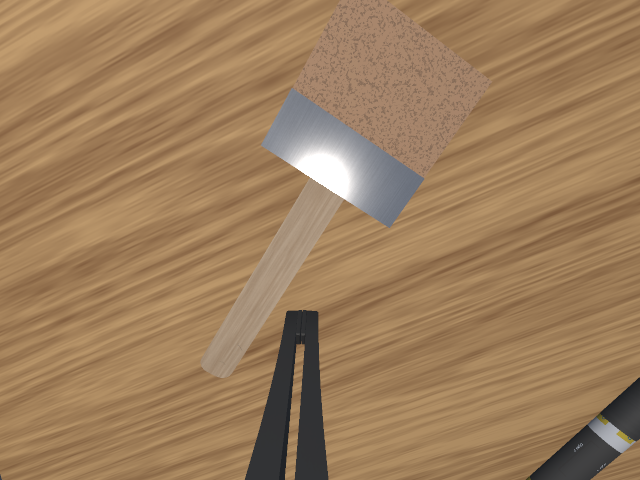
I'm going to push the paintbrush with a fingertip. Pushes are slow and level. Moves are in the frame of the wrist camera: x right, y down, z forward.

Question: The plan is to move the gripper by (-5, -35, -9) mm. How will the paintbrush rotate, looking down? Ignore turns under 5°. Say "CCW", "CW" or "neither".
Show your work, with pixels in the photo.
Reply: The push goes from (302, 314) to (291, 247).
In the photo, it goes mostly up.
The center of mass is at (331, 181).
The push's line passes left of the center of mass.
Pushing up, left of the center of mass, turns it clockwise.
Answer: CW

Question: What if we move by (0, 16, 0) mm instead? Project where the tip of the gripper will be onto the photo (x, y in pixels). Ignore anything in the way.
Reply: (302, 345)

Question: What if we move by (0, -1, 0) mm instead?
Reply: (302, 312)

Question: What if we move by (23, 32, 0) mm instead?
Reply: (347, 377)

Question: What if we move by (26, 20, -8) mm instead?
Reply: (356, 360)
